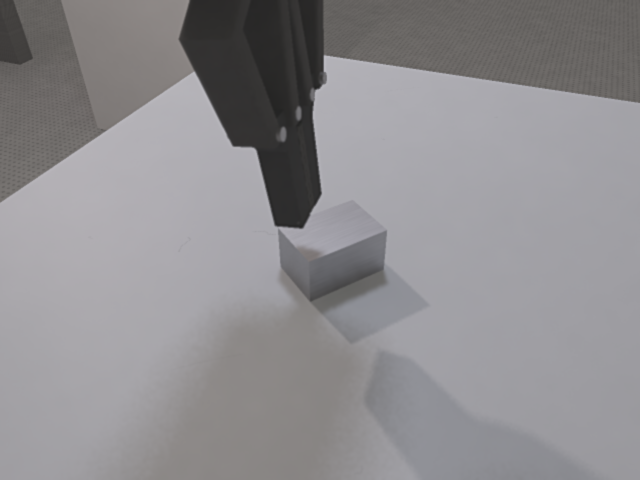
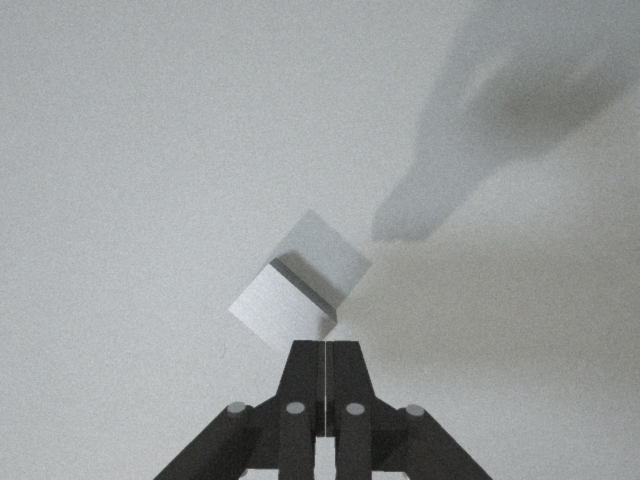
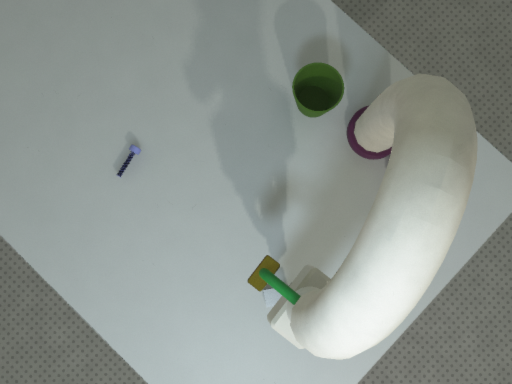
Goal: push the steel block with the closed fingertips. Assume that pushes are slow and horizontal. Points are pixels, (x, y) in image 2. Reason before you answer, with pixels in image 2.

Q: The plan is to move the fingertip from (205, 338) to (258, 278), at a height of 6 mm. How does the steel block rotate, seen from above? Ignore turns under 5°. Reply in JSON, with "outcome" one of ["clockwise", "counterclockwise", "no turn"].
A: Center of mass: (285, 309)
Looking along the push, its line passes 19 mm left of the center of mass.
Pushing on the left turns it clockwise.
Answer: {"outcome": "clockwise"}
